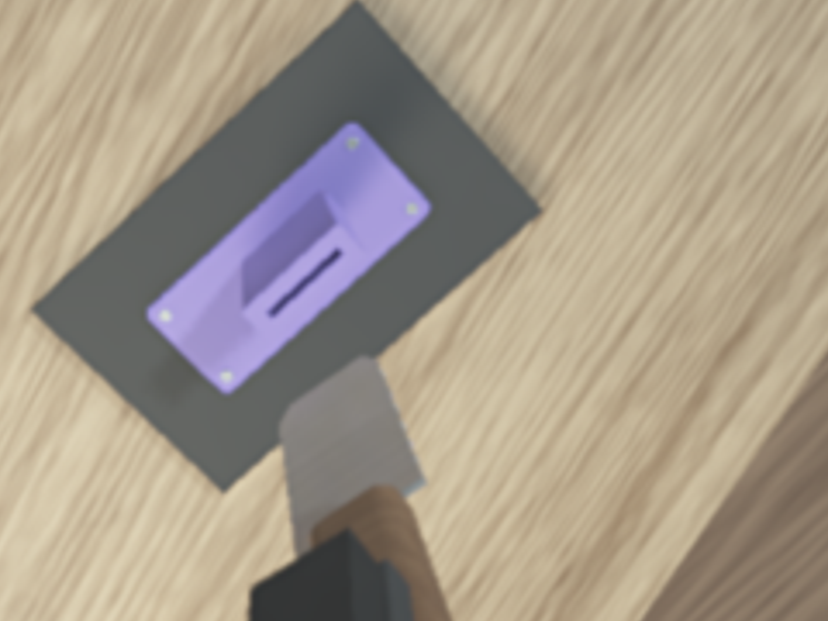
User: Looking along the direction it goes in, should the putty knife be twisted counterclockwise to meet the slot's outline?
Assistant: Yes.
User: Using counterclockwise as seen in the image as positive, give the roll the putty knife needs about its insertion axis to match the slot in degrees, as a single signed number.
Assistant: 7
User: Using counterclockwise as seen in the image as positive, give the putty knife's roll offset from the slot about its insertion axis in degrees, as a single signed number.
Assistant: -7
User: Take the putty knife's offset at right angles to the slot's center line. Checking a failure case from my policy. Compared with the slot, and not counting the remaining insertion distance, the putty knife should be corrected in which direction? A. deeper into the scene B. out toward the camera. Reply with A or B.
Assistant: B
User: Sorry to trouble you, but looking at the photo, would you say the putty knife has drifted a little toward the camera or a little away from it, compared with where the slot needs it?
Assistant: away
